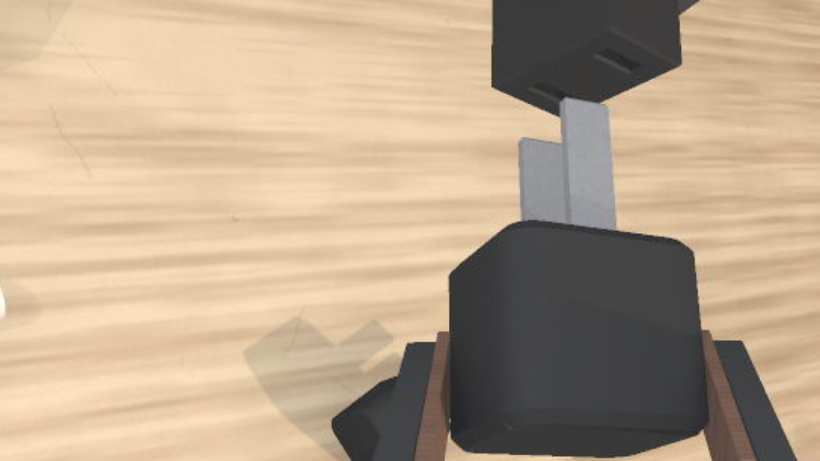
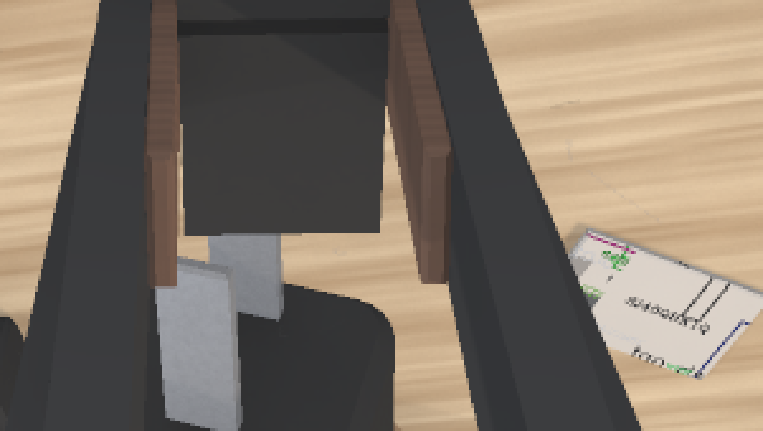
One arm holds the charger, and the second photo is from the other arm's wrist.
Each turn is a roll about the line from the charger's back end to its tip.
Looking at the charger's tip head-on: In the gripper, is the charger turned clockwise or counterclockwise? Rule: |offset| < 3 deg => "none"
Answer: counterclockwise
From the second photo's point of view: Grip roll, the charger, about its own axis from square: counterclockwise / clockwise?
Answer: counterclockwise
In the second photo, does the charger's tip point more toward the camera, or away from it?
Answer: toward
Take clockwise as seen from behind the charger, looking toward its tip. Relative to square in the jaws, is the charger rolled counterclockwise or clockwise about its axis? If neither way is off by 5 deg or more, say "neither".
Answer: clockwise
